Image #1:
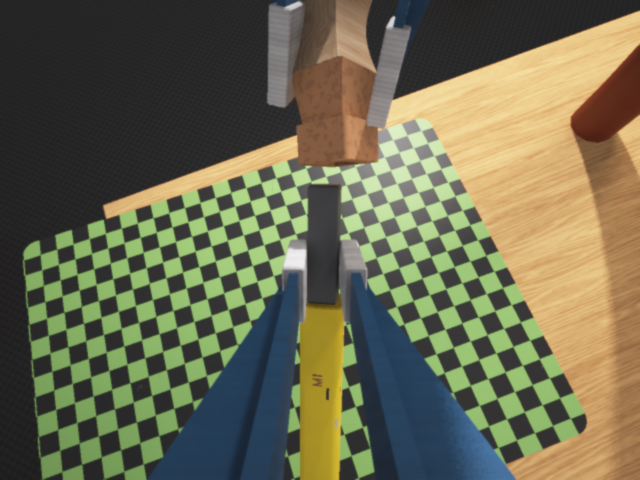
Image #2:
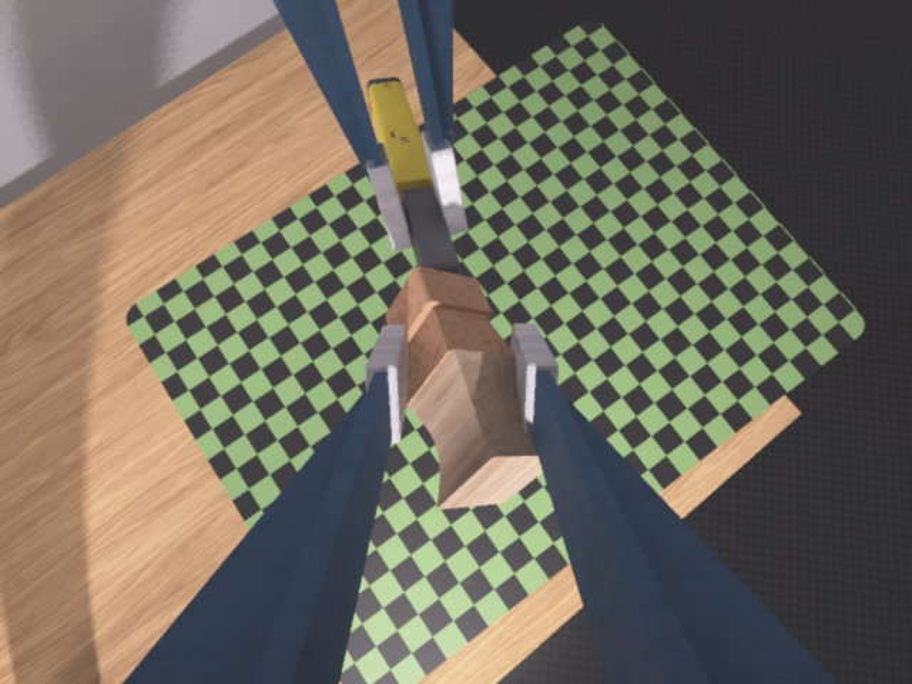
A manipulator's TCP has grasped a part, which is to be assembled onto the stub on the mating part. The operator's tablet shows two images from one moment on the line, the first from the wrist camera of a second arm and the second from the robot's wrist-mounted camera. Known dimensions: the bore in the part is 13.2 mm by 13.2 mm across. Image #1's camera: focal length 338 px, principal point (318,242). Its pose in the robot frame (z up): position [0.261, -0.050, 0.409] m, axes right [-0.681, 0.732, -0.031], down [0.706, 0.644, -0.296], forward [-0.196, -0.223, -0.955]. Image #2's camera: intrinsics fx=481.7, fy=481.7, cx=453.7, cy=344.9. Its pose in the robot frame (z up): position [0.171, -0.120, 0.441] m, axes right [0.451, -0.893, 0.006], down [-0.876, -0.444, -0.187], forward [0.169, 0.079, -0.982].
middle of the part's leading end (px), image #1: (338,163)
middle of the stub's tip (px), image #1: (325,184)
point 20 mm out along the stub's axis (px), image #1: (326,132)
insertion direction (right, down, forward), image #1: [-0.01, 0.98, 0.22]
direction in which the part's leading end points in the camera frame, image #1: [0.05, 0.99, 0.13]
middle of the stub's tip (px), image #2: (442,280)
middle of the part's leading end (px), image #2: (431,298)
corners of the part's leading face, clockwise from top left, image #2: (415,264), (479,279), (444,327), (383,318)
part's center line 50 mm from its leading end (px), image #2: (480,432)
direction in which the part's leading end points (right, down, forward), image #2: [-0.29, -0.77, 0.57]
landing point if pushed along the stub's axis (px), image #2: (426,282)
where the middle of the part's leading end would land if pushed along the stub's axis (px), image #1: (338,184)
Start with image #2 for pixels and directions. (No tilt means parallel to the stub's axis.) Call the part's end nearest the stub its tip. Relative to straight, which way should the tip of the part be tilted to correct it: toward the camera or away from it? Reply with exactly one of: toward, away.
away
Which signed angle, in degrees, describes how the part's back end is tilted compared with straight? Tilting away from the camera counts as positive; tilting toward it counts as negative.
+5°
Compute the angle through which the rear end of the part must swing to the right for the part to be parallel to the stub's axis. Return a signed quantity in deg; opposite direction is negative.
-3
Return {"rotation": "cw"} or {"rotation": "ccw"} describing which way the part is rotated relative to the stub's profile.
{"rotation": "cw"}
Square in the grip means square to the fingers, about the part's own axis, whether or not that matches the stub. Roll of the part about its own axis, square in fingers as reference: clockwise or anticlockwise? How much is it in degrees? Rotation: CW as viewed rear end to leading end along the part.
clockwise, 31°
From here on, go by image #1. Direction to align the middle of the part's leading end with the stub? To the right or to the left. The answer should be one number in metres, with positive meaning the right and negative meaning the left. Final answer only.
-0.0053
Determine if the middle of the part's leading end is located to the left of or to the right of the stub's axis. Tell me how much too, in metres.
right, 0.0053 m
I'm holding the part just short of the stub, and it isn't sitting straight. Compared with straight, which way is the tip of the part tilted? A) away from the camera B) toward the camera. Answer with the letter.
B
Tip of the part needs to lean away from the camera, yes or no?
Yes
